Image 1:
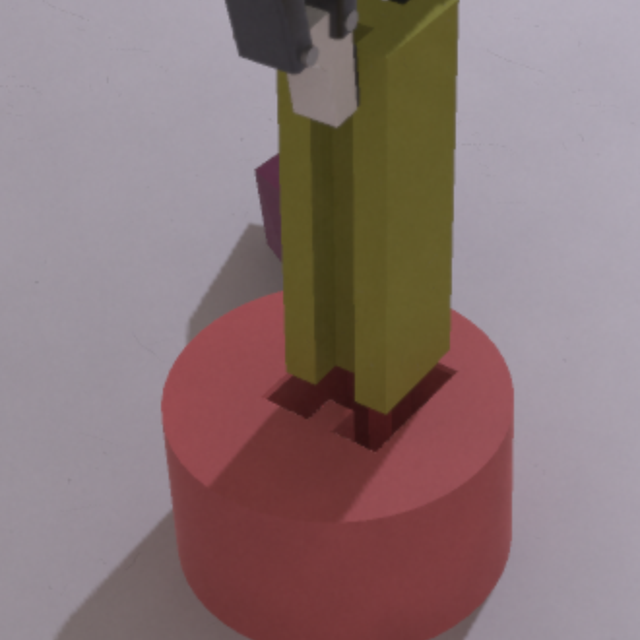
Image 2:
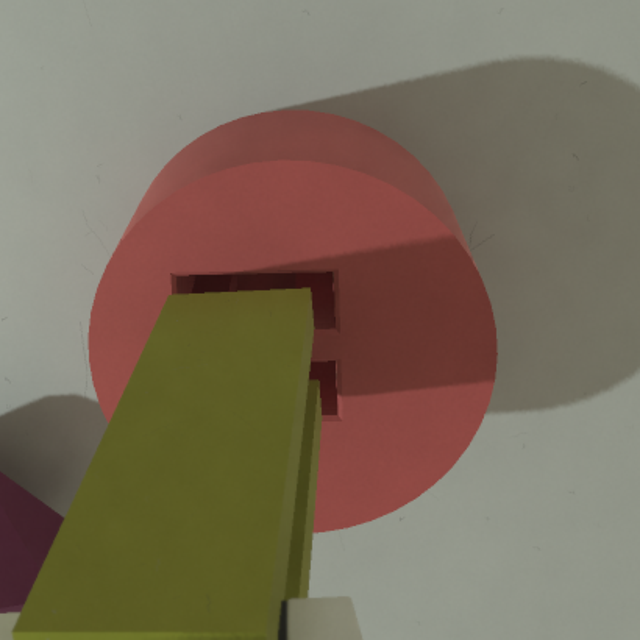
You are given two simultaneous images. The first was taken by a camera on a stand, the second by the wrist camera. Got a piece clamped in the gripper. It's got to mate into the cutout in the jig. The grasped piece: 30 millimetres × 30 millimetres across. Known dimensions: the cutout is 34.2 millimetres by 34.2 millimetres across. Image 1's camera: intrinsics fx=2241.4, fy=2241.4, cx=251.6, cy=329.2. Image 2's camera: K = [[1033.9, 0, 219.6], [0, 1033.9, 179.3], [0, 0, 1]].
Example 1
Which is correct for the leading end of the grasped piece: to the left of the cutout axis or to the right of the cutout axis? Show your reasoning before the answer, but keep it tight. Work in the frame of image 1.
Tip at (368, 360), cutout at (359, 384)
Gap along the axis ≈ 7.2 mm
Pushed straight in, it lands at (369, 381)
Its miss has a component of 9.3 px to the right
Scale that way ≈ 3.92 px/mm
Offset = 9.3 / 3.92 = 2.4 mm
So: Right
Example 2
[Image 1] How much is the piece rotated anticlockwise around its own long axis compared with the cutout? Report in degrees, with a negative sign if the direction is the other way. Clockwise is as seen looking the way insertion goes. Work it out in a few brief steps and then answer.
Across its tip, its midline runs from (319, 340) to (418, 381)
Matched to the cutout, that would run from (320, 339) to (416, 383)
So it's rolled about 3° anticlockwise
So: +3
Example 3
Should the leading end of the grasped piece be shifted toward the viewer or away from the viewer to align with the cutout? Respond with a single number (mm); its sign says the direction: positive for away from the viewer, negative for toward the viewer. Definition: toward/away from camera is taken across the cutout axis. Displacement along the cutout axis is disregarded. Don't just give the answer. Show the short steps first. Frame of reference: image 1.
Image 1: tip at (368, 360), cutout at (359, 384)
Image 2: tip at (245, 356), cutout at (257, 348)
Let g be the gap along the axis, d the offset away from image 1's camera, and s the offset to the right in image 1
s ≈ 2.4 mm
In image 1 it looks 5.8 mm out along the axis: 0.74 g + 0.67 d = 5.8
In image 2 it looks -2.3 mm across the axis (right is positive): -0.69 d - 0.72 s = -2.3
Solving: g = 7.1 mm, d = 0.8 mm
So: -0.8
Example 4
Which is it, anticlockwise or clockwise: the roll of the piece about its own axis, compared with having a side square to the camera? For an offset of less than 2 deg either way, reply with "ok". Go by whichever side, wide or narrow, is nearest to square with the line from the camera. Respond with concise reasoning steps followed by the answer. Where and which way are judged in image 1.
Across its tip, its midline runs from (319, 340) to (418, 381)
Square to the camera, that would run from (309, 361) to (427, 360)
So it's rolled about 33° clockwise
So: Clockwise
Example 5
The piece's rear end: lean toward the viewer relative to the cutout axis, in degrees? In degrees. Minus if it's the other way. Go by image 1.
-2
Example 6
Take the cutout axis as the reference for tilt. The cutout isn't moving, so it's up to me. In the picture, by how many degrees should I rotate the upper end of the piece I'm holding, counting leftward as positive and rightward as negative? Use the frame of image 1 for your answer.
2°
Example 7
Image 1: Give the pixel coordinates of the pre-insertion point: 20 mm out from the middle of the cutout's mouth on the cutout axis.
(357, 325)
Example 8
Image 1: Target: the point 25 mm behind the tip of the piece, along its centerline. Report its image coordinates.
(368, 282)
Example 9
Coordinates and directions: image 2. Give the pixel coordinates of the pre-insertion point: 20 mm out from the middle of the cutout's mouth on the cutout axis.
(252, 391)
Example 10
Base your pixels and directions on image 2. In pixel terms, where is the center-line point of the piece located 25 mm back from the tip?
(231, 415)
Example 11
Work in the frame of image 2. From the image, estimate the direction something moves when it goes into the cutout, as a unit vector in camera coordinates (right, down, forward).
[0.08, -0.28, 0.96]
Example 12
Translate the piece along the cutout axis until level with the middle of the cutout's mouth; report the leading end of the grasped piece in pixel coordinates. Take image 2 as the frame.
(247, 342)
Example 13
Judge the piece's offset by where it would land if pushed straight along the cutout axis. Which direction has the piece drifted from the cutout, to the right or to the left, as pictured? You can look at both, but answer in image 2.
It has drifted to the left.
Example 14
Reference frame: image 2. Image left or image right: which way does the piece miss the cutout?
Image left
